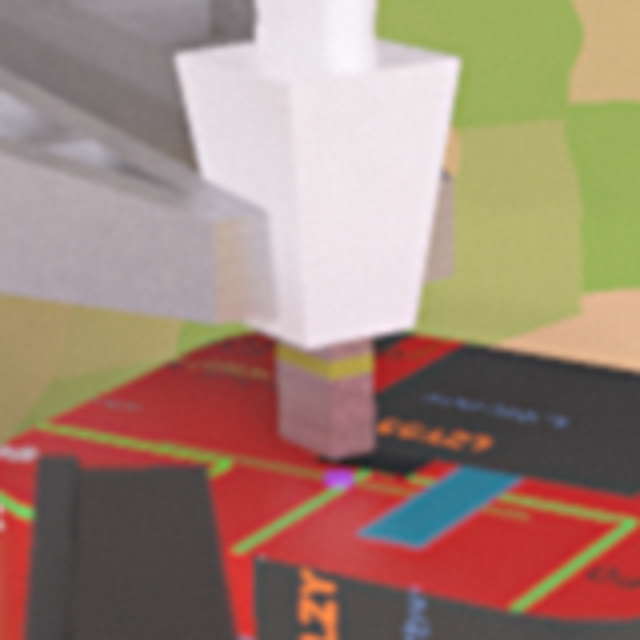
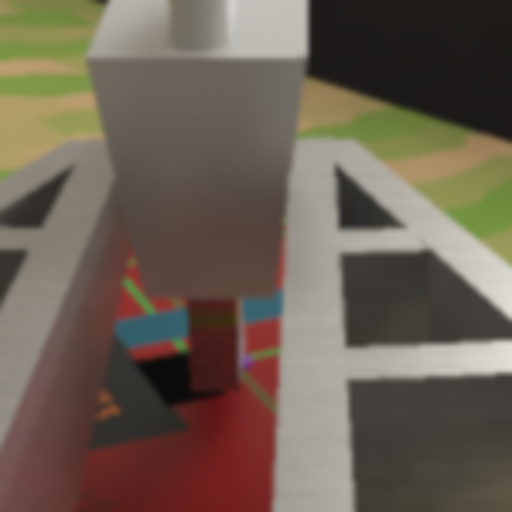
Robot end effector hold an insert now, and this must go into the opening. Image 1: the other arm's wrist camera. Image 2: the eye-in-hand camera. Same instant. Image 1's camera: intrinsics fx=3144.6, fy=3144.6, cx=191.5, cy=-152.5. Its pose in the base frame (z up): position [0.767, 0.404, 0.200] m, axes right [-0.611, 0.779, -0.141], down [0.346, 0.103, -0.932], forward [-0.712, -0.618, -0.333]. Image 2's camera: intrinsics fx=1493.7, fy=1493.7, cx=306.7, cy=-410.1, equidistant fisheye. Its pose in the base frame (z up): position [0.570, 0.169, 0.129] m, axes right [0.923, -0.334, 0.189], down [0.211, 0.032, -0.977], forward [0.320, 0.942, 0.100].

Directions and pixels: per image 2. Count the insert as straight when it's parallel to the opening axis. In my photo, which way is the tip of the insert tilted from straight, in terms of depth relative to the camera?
Away from the camera
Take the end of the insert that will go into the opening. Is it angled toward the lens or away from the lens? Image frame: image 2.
Away from the lens
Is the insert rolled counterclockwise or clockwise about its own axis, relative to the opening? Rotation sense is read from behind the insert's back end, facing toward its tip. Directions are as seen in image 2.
Clockwise
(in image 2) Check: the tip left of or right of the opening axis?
Right
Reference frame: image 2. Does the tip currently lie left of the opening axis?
No
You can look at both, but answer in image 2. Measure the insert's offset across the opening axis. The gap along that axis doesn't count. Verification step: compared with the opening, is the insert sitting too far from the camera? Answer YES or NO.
NO
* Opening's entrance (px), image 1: (374, 460)
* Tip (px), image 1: (327, 443)
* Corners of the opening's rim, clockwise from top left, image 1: (312, 460), (343, 442), (436, 460), (406, 479)
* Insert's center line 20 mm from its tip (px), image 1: (319, 180)
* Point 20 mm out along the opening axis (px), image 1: (372, 200)
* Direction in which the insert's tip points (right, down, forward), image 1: [0.03, 0.99, 0.12]
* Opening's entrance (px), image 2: (178, 377)
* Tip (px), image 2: (218, 369)
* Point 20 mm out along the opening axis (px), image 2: (166, 149)
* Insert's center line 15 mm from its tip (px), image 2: (210, 200)
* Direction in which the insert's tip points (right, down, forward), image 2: [0.02, 1.00, 0.03]
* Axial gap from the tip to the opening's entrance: 0.0016 m
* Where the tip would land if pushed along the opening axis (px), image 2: (219, 386)
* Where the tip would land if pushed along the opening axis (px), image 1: (327, 464)
